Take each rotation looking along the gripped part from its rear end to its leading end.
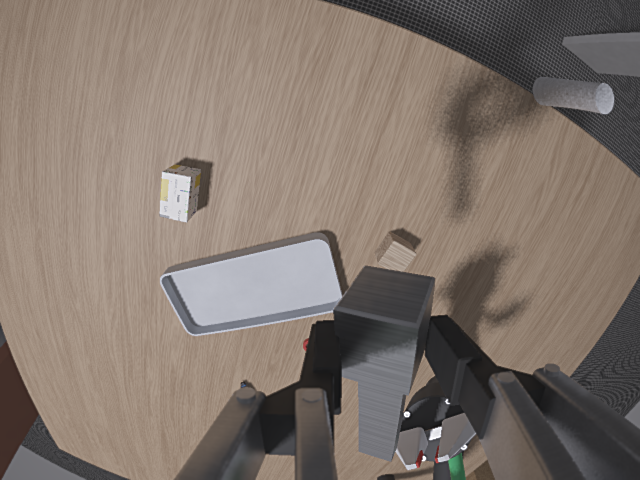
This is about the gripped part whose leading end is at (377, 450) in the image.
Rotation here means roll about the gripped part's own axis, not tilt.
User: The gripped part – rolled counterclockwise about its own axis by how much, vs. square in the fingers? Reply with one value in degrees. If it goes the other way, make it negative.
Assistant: -27
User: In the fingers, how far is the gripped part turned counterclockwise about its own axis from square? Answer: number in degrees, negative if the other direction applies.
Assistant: -27
